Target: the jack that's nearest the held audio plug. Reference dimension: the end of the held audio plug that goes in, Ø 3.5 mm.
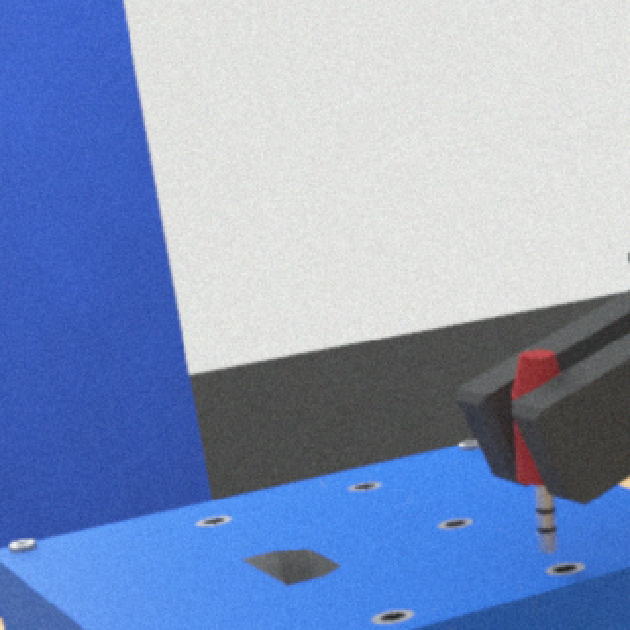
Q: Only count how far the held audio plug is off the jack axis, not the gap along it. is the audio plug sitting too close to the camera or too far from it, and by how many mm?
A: too far from the camera, 2 mm

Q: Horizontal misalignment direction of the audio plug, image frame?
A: left

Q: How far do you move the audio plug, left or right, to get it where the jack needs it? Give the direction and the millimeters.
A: 3 mm right

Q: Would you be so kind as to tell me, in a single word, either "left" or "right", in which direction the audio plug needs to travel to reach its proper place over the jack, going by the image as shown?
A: right

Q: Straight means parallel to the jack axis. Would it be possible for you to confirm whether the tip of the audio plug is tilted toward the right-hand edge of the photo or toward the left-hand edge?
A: It is tilted toward the left-hand edge.
